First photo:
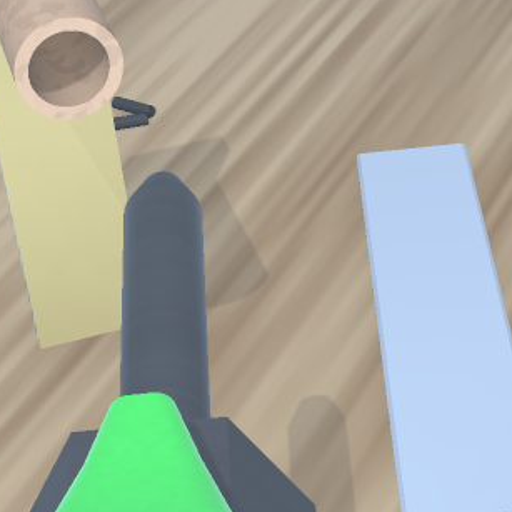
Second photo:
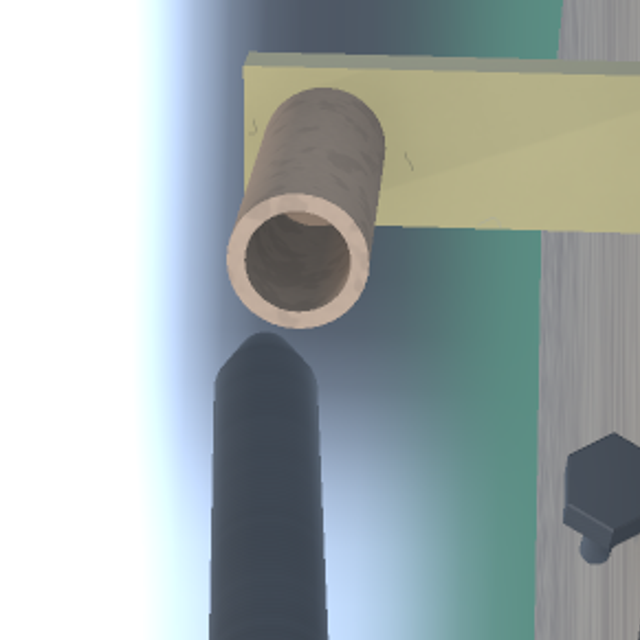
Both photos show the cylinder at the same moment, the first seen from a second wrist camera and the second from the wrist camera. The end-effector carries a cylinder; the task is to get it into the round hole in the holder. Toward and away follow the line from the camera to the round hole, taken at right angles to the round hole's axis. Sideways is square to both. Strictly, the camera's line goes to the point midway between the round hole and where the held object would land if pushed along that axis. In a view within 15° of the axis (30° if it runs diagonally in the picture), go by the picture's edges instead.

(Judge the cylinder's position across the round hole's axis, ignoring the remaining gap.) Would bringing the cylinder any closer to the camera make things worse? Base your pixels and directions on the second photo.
Yes
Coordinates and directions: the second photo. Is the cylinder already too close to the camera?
Yes
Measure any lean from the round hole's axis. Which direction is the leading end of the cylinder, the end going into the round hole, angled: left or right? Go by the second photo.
left
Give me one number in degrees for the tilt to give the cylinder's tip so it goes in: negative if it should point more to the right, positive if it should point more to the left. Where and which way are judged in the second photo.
-8°
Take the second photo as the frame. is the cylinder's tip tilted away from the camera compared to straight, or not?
no
